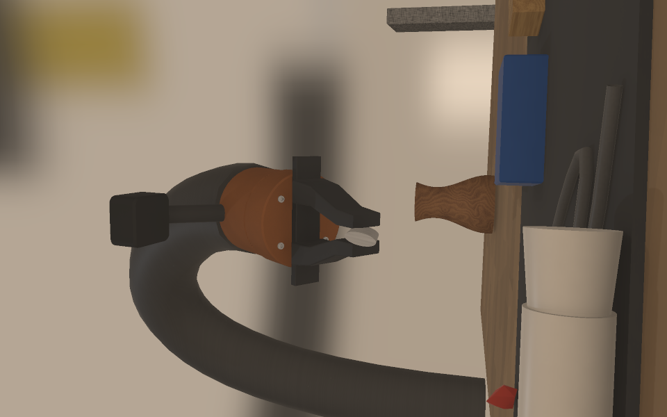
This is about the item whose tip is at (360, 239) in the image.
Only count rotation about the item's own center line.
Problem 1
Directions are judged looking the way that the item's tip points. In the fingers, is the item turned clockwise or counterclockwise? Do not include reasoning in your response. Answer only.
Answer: counterclockwise
